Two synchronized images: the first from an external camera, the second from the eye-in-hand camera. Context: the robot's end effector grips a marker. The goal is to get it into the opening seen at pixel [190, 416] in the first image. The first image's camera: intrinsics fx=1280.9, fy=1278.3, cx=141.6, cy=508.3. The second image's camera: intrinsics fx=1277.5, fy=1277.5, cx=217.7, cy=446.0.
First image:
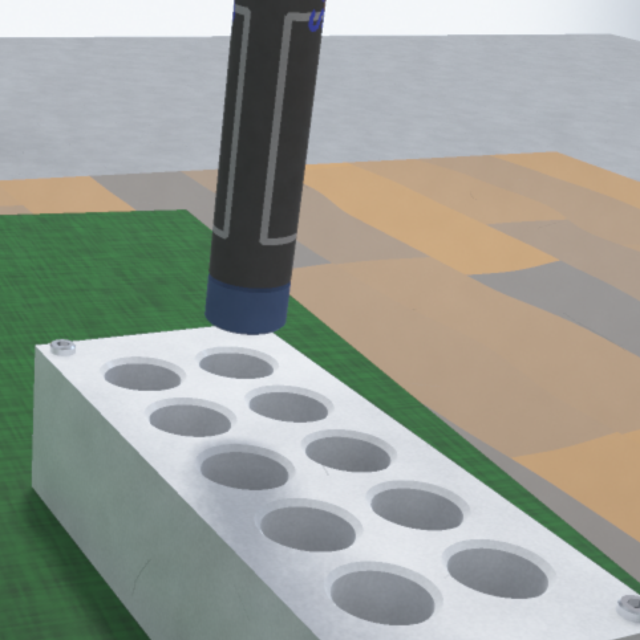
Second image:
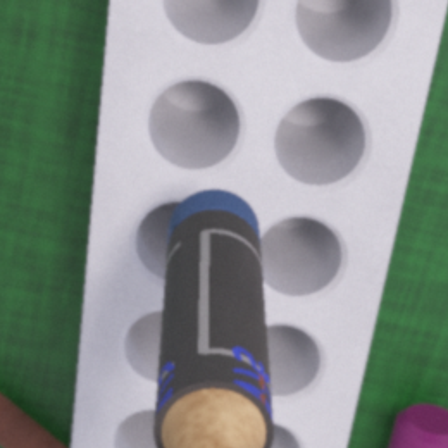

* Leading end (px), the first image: (244, 321)
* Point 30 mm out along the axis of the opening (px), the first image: (201, 294)
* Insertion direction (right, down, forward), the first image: [-0.06, 0.87, 0.48]
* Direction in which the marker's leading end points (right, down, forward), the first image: [-0.06, 0.87, 0.48]
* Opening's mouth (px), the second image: (193, 128)
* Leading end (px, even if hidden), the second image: (214, 229)
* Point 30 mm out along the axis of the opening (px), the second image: (191, 182)
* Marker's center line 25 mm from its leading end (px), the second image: (214, 287)
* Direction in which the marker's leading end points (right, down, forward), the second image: [0.00, -0.55, 0.84]
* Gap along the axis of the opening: 27 mm
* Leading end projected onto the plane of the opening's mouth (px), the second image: (214, 178)
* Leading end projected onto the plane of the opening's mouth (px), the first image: (232, 432)
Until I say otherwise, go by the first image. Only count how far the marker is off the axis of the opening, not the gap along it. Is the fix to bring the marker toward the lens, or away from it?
Away from the lens, 6 mm.
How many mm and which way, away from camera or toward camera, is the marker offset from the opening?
6 mm toward the camera.
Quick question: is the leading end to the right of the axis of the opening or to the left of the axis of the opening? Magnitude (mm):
10 mm right
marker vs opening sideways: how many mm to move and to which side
10 mm, left
